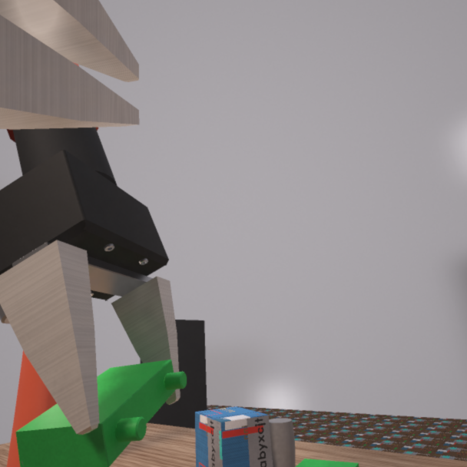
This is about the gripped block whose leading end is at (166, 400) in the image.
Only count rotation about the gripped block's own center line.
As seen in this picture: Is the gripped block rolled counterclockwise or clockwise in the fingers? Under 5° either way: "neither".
Counterclockwise
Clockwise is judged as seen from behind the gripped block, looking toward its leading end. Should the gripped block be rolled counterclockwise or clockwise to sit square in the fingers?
Counterclockwise
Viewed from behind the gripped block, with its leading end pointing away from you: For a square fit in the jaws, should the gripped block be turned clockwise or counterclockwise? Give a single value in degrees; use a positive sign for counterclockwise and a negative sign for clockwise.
18
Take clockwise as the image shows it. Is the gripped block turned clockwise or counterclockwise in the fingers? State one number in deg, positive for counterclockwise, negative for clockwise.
18
